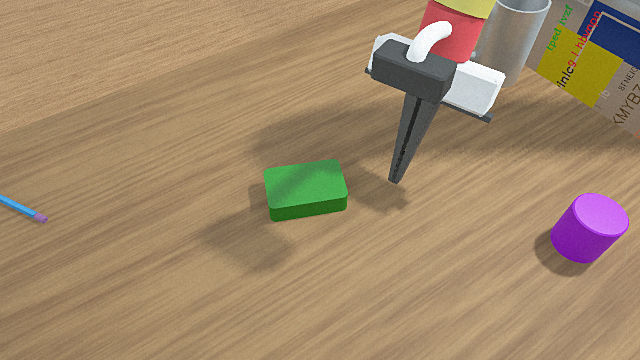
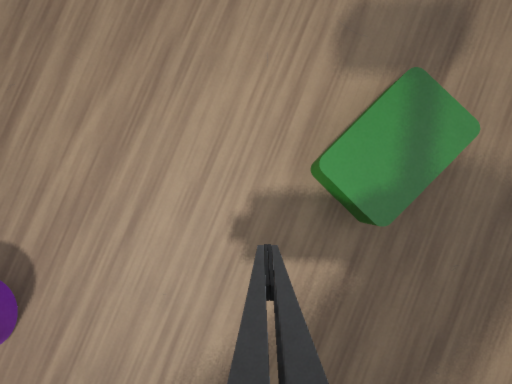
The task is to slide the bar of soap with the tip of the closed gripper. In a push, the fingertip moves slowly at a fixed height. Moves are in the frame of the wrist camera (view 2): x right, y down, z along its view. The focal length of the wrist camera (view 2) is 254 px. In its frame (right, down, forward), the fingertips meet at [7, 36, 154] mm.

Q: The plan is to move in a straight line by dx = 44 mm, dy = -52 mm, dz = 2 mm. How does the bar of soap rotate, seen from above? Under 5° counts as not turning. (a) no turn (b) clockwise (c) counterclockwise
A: b

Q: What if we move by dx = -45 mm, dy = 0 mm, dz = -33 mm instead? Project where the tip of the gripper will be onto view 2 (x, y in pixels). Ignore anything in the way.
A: [176, 266]
